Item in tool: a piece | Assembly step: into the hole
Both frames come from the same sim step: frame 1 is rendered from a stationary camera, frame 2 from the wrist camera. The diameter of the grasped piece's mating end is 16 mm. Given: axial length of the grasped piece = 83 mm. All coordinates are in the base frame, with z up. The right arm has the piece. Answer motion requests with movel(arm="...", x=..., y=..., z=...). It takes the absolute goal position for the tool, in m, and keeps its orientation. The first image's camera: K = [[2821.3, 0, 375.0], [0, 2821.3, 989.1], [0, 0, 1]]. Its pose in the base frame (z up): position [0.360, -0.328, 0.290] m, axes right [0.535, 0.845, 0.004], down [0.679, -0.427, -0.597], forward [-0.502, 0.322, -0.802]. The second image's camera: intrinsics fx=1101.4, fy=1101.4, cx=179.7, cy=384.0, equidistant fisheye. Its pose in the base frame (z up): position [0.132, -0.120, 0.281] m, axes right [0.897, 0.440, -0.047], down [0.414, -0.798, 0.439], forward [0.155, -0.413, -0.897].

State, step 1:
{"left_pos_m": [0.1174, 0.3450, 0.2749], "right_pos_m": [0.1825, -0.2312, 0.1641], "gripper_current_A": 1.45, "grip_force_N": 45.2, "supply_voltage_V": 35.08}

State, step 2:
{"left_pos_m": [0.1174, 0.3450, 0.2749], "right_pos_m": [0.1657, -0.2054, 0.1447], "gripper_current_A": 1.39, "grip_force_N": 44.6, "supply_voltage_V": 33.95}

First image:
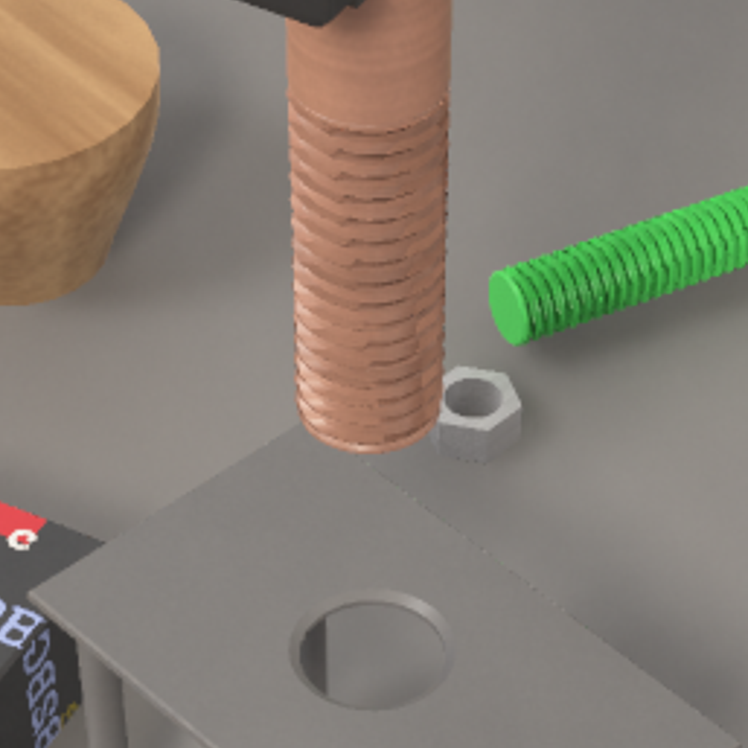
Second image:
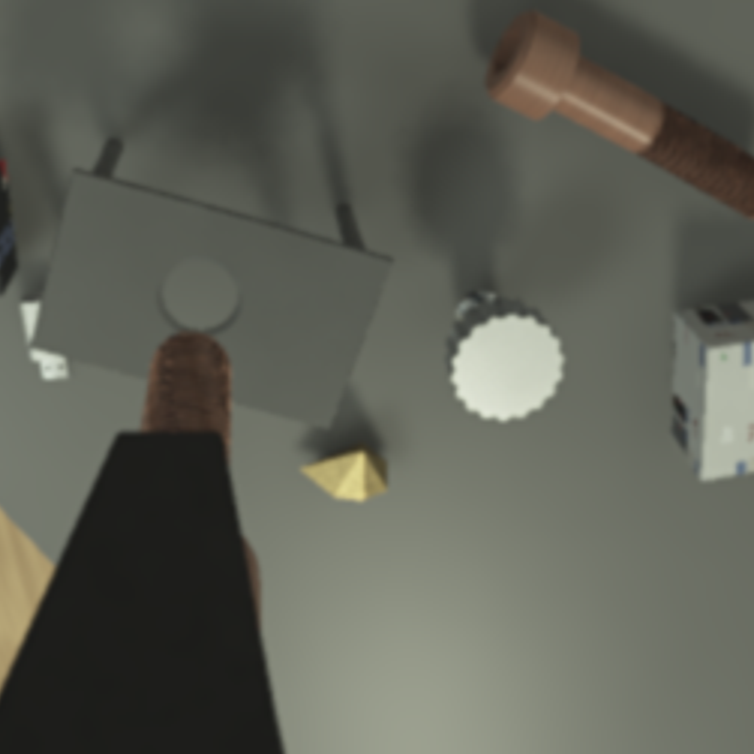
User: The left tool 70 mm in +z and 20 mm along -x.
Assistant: movel(arm="left", x=0.0974, y=0.3450, z=0.3449)
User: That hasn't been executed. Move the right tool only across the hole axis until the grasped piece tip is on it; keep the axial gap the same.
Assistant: movel(arm="right", x=0.1662, y=-0.2052, z=0.1447)
